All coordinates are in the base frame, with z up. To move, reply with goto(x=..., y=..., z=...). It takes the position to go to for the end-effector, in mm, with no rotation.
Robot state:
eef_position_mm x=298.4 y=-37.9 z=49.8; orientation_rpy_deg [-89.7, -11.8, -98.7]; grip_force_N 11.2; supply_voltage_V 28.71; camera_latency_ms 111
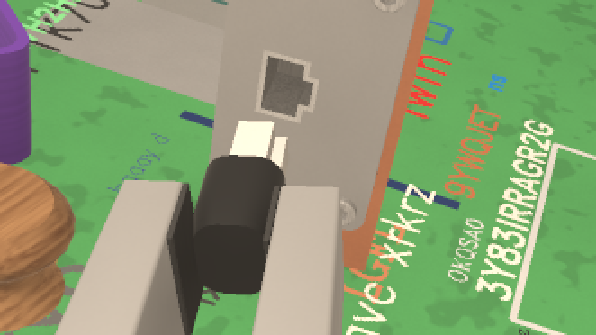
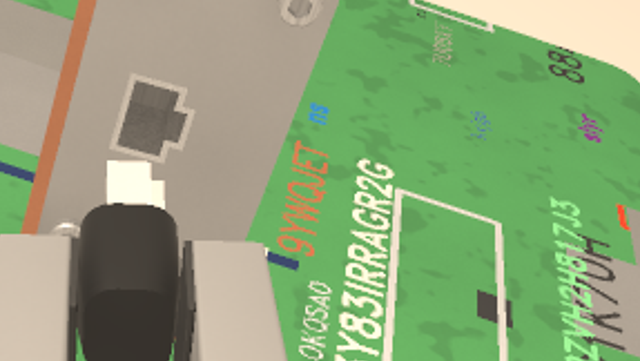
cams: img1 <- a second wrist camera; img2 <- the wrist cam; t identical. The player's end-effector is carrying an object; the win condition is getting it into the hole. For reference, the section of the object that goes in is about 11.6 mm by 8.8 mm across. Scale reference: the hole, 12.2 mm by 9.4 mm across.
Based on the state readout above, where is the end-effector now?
x=298.4 y=-37.9 z=49.8
